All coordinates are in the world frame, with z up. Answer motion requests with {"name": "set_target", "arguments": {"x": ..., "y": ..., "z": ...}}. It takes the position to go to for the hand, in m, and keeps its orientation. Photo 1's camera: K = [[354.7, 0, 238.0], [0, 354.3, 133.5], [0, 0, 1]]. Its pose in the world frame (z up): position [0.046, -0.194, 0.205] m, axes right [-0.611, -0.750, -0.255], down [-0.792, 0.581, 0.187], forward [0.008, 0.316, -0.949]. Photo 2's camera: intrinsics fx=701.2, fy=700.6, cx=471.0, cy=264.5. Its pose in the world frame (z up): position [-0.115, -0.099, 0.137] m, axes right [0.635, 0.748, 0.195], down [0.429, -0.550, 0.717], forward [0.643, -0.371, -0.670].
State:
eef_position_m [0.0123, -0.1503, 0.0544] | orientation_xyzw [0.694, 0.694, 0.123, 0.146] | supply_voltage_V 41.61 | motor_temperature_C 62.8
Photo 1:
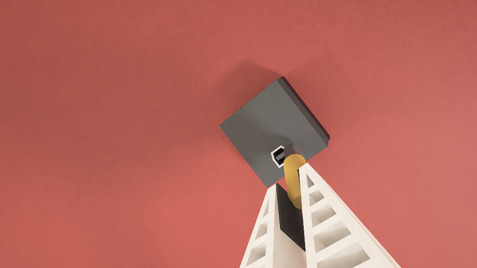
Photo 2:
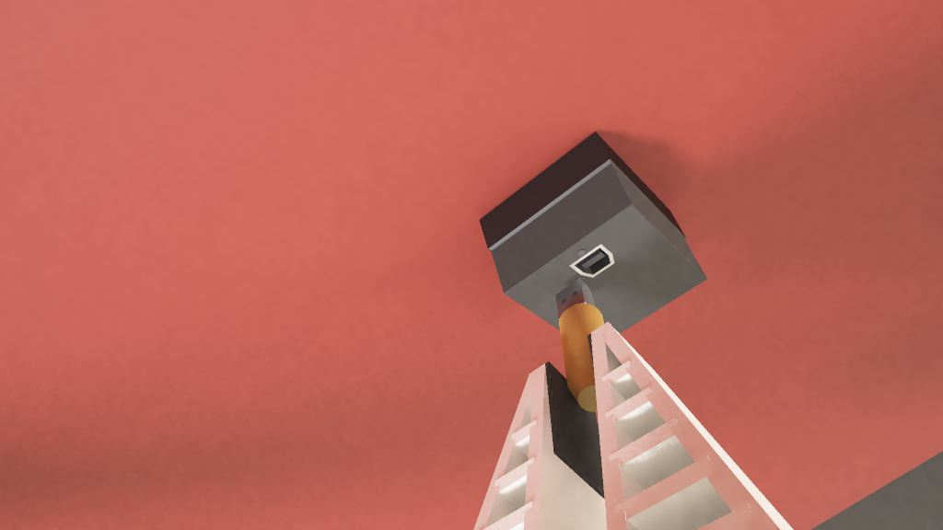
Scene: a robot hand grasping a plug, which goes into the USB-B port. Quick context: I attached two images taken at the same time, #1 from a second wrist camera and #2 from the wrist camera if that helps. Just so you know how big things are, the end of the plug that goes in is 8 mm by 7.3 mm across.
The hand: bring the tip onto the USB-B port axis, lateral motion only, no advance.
{"name": "set_target", "arguments": {"x": 0.0122, "y": -0.1422, "z": 0.0544}}
